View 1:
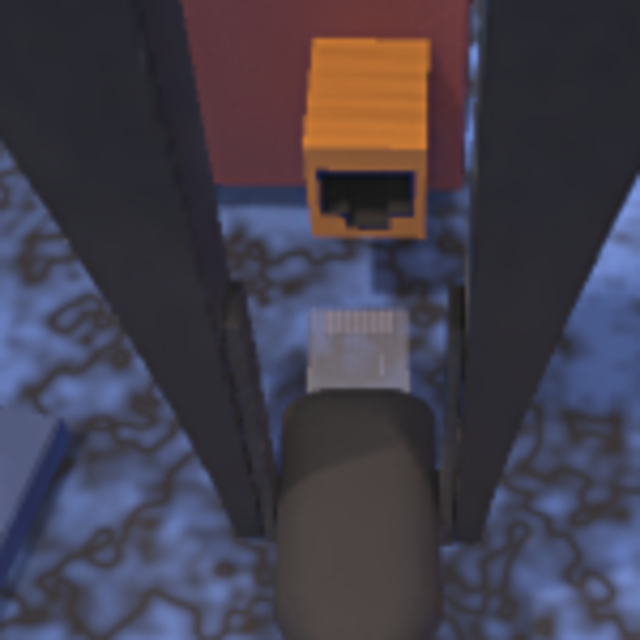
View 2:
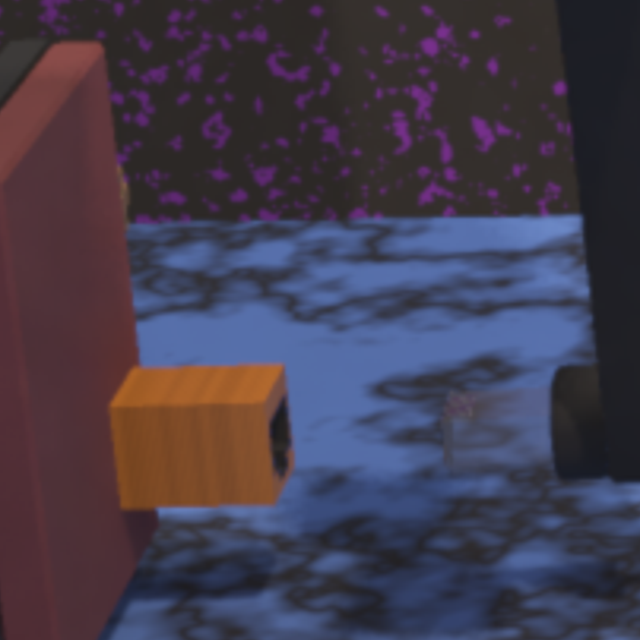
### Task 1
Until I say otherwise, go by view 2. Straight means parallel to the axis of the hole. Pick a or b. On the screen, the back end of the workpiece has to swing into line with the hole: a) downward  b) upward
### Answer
a

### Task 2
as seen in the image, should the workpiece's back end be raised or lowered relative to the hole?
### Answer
it should be lowered.

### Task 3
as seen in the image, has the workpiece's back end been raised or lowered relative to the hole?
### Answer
it's been raised.
